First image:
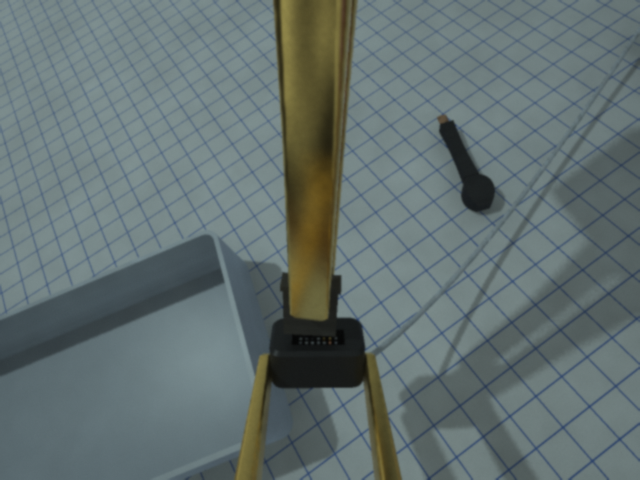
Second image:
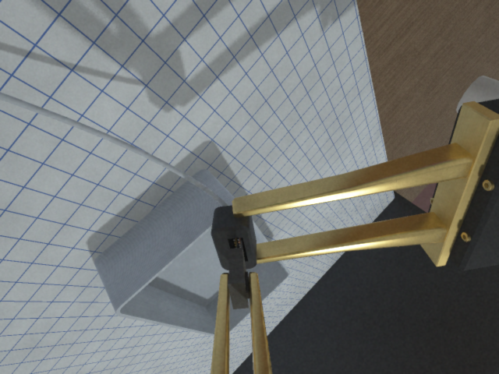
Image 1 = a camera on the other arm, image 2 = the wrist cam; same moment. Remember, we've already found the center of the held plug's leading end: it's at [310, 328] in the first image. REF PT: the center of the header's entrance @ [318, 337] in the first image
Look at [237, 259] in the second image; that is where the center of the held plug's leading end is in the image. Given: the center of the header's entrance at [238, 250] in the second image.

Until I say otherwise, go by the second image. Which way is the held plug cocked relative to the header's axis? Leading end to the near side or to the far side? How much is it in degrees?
2 degrees to the far side
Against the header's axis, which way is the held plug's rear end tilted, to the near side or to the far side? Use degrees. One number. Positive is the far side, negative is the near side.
-2
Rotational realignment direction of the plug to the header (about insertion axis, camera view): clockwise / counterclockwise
counterclockwise
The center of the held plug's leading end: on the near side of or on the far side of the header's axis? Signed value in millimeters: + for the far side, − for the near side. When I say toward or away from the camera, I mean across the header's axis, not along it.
2.7
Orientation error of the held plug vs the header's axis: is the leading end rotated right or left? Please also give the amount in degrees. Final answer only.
3 degrees left
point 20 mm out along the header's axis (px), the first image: [318, 289]
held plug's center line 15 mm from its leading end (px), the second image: [238, 286]
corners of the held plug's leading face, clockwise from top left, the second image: [228, 248], [242, 247], [246, 270], [233, 271]
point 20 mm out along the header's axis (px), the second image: [236, 286]
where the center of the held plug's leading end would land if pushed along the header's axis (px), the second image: [238, 254]
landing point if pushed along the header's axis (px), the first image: [310, 336]
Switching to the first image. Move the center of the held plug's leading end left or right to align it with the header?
right
